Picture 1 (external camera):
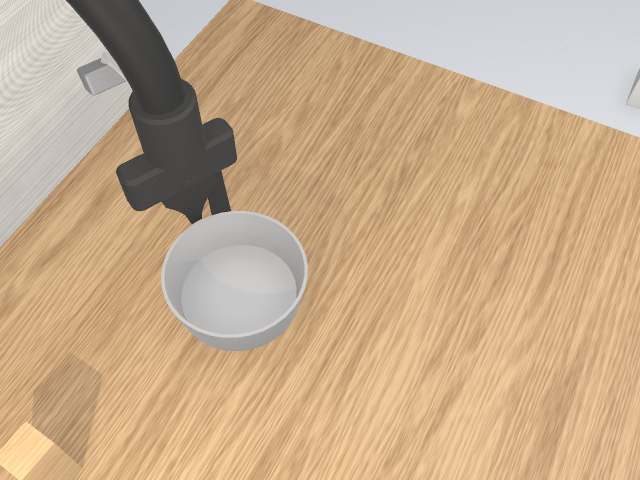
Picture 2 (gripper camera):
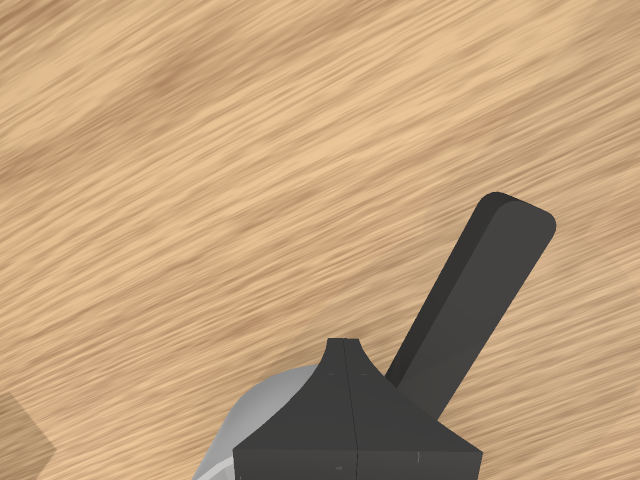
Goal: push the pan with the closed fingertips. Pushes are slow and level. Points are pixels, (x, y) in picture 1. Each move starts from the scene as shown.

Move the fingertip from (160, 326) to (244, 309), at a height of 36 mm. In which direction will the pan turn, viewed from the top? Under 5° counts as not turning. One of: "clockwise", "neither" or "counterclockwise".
counterclockwise

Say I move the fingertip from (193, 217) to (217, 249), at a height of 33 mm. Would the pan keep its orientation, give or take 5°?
Yes.
